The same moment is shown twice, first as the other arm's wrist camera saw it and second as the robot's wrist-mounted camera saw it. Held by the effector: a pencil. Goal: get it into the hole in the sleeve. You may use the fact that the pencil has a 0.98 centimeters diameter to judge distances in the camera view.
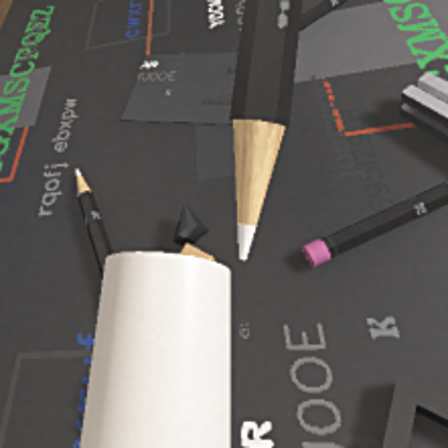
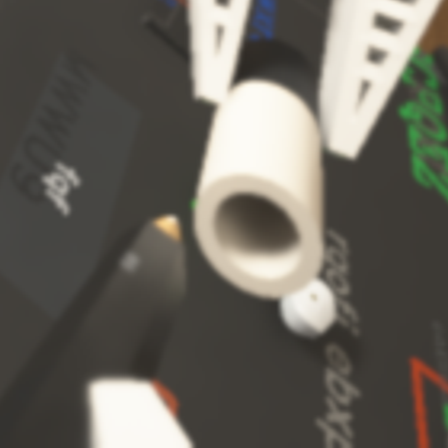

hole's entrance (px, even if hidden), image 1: [166, 266]
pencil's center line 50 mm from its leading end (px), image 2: [107, 345]
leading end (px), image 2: [173, 221]
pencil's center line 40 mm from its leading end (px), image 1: [271, 20]
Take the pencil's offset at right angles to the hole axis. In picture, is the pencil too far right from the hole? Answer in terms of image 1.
Yes
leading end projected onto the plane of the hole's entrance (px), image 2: [176, 209]
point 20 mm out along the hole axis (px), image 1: [175, 145]
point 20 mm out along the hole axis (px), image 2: [246, 337]
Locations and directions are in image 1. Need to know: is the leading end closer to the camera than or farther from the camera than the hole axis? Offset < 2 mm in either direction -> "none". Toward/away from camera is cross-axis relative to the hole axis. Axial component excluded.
farther
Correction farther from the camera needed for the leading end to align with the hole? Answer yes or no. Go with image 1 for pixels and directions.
no
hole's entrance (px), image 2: [256, 234]
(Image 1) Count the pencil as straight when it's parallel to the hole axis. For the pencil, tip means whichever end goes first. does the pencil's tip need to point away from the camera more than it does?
no
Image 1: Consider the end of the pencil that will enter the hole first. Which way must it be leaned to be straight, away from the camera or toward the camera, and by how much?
Toward the camera, 21°
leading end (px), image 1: [242, 259]
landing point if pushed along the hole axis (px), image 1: [242, 278]
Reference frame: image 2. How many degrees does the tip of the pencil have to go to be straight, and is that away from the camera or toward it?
22°, toward the camera
